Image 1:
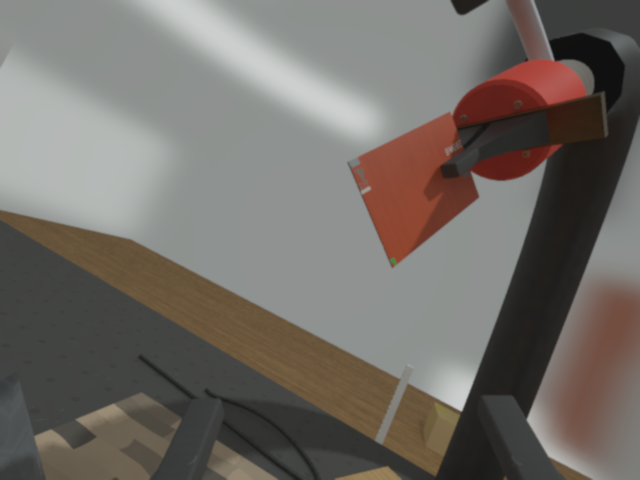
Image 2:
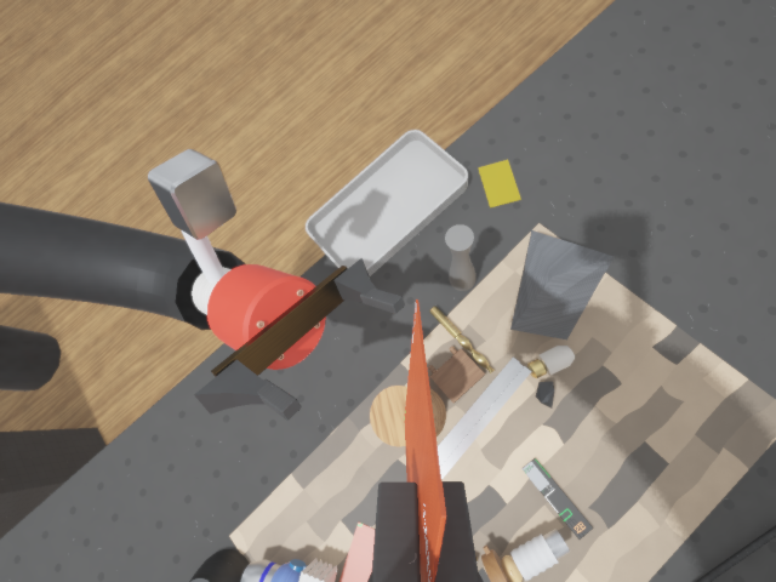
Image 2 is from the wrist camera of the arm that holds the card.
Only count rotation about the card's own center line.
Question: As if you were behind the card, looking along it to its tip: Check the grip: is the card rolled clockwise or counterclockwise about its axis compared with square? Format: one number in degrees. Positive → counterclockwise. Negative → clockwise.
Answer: -7.0

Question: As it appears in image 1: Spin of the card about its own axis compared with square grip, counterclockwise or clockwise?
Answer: Counterclockwise

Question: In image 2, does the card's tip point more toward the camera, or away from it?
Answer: Away

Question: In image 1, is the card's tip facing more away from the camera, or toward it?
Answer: Toward

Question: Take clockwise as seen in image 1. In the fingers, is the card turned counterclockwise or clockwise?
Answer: Counterclockwise
